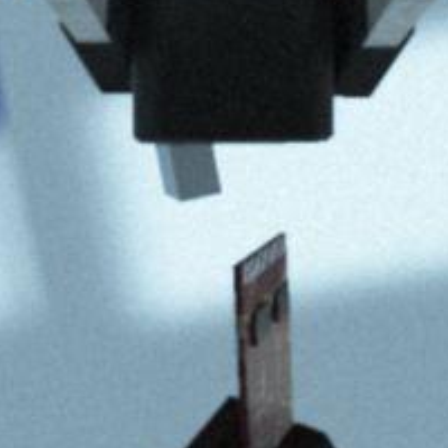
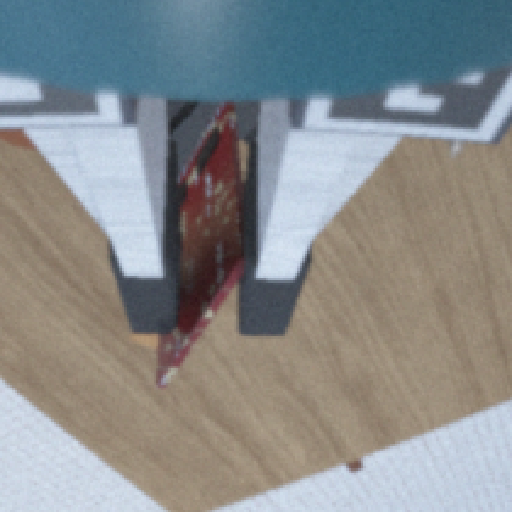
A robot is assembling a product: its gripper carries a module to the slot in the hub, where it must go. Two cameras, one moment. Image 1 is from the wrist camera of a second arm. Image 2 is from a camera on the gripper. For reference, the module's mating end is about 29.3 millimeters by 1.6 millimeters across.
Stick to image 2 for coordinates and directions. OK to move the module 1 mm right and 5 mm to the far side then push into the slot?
Not yet. That move goes the wrong way. Roll the module 13° clockwise, as seen from its tail end. Move the module 1 mm right and 5 mm to the near side. Then guide it straight in.
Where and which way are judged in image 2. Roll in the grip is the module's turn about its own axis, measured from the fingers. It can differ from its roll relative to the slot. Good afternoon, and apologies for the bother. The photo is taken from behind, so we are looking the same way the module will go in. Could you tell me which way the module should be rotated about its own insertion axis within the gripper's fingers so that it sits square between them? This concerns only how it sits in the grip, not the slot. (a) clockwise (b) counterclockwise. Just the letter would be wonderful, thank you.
b
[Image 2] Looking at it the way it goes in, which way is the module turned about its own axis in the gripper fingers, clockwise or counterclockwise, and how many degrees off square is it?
26° clockwise
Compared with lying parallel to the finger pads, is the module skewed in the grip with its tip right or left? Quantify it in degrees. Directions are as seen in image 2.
2° left
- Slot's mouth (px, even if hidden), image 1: (246, 137)
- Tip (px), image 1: (262, 246)
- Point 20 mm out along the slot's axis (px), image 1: (248, 245)
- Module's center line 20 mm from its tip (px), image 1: (266, 345)
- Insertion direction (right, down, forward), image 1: [-0.01, -1.00, -0.02]
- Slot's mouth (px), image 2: (205, 92)
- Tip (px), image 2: (198, 149)
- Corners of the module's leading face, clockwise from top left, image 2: (226, 92), (233, 95), (172, 201), (165, 198)
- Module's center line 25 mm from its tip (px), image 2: (198, 210)
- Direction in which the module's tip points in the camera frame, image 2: [-0.03, -0.70, 0.72]
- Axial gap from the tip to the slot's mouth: 21 mm
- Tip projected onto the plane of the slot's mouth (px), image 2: (200, 110)
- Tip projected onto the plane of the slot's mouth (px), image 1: (260, 135)
